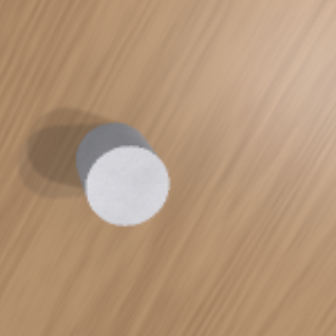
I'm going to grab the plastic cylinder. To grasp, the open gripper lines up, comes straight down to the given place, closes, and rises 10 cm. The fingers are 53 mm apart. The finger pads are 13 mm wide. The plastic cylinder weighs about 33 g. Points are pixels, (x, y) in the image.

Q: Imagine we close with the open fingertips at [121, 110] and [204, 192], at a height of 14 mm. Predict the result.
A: A finger catches its edge, and pushes it aside.
